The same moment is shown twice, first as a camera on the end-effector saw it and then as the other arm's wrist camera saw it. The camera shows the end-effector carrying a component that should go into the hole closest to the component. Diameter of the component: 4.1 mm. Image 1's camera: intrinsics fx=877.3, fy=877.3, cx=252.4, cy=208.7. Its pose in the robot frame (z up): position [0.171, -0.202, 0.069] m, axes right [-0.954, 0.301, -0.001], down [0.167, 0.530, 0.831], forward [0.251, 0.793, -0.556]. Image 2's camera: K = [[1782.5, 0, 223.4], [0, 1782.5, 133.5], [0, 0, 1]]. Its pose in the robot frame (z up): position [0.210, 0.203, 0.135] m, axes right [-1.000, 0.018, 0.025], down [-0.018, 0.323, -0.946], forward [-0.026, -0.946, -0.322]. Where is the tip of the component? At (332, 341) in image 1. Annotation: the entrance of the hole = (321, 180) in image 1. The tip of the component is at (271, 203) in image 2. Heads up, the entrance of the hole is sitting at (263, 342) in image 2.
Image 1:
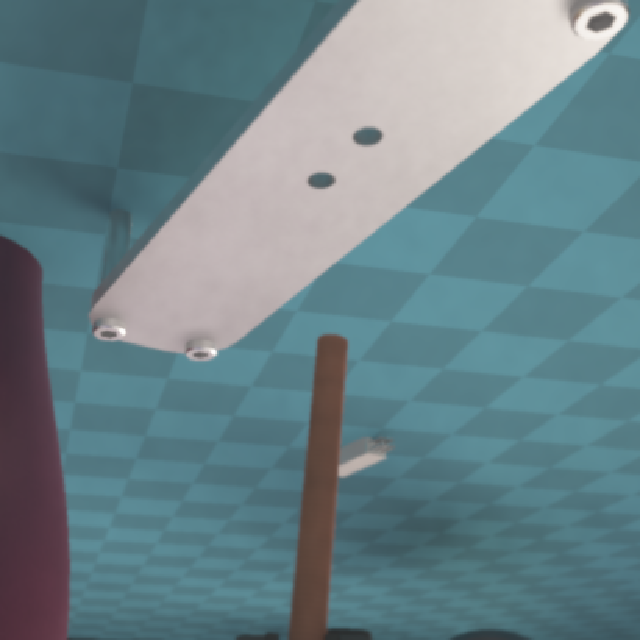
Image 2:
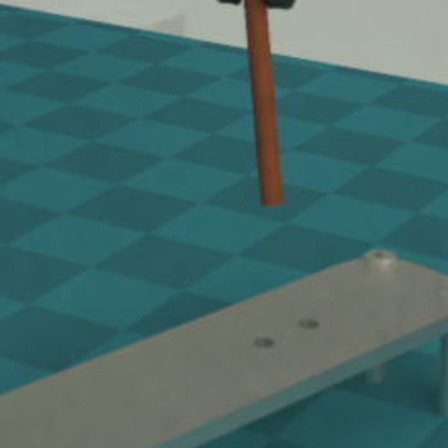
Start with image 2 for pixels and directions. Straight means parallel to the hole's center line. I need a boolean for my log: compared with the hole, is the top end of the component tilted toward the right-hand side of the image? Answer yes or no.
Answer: no
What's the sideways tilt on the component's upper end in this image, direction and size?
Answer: Left, 6.5°
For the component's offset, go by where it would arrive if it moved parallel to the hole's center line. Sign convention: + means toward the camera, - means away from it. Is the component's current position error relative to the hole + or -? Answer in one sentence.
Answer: The error is -.
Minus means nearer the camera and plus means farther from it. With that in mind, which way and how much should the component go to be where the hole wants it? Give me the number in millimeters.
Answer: -1.3 mm
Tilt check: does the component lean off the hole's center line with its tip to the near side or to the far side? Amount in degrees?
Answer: Near side, 4.4 deg
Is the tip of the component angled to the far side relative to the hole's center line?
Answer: No
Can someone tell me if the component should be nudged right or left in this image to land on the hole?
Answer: It should be nudged left.
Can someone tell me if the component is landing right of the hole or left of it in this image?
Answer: It's landing right of it.
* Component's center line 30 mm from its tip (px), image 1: (312, 578)
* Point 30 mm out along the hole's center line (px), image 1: (330, 365)
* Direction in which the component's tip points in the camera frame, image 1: [0.13, -0.80, 0.59]
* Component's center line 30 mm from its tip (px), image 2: (258, 40)
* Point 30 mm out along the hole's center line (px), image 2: (268, 191)
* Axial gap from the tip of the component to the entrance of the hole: 27.2 mm
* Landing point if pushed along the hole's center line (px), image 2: (266, 339)
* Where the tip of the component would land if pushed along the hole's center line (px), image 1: (323, 175)
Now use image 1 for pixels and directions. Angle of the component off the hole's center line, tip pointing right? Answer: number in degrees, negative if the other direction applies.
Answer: 7.1
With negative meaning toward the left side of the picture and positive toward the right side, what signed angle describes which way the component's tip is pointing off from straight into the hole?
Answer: +7.1°
